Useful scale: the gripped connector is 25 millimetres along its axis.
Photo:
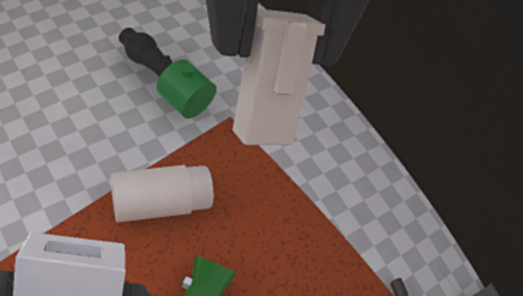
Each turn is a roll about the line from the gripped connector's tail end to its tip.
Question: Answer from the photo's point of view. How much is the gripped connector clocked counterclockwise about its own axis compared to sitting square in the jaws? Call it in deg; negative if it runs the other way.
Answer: +3
